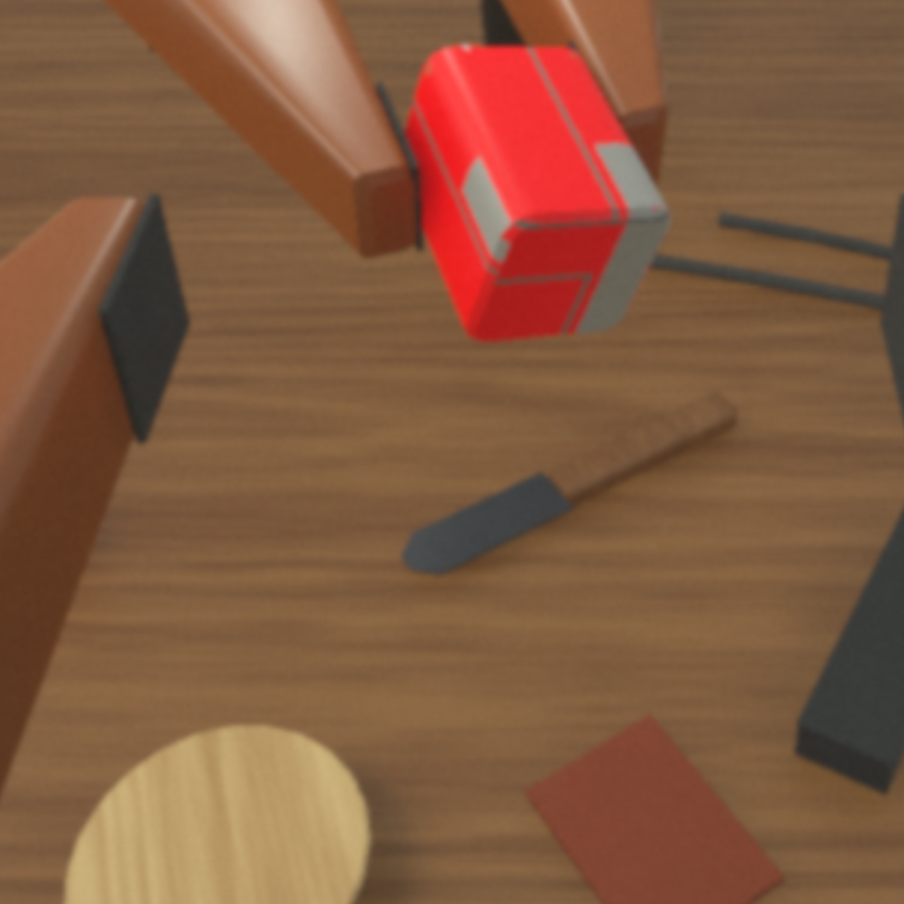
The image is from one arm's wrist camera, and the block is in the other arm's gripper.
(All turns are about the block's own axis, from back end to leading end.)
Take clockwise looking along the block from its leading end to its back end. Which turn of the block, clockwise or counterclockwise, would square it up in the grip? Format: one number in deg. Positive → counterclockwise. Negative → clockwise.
16

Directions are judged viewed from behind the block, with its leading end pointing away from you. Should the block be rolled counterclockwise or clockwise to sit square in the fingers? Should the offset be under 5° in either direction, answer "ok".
clockwise
